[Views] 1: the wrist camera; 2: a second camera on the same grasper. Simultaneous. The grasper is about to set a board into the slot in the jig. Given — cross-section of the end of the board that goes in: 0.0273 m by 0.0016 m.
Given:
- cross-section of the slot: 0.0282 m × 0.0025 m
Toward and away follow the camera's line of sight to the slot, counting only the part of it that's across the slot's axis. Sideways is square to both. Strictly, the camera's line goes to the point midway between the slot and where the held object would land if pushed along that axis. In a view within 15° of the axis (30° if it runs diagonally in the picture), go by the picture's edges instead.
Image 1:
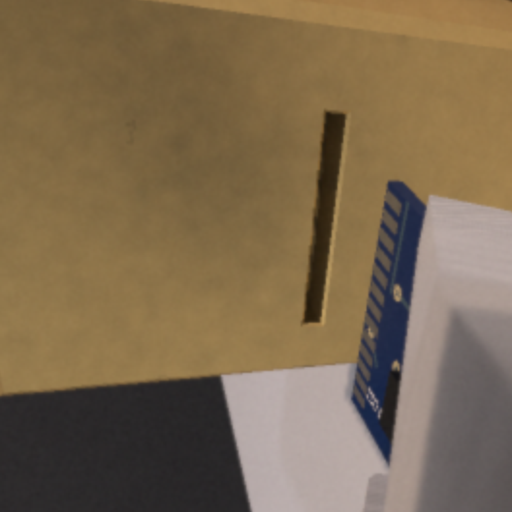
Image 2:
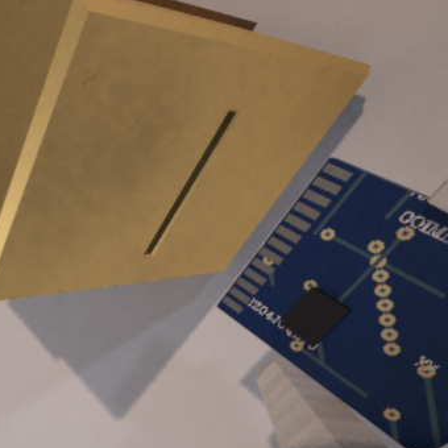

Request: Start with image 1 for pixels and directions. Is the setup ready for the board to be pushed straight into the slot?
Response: Yes. It's lined up and straight, so guide it straight in.
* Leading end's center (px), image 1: (373, 301)
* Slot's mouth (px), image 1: (323, 230)
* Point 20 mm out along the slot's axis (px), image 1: (383, 314)
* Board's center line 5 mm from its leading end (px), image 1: (390, 325)
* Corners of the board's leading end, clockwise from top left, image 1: (387, 179), (401, 180), (362, 397), (350, 398)
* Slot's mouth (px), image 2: (186, 191)
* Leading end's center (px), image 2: (268, 239)
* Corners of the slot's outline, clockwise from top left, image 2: (229, 111), (238, 112), (152, 255), (144, 255)
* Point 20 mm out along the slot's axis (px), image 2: (283, 248)
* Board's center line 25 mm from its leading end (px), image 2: (440, 340)
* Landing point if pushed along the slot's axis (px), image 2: (186, 190)
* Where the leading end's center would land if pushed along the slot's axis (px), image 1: (323, 229)
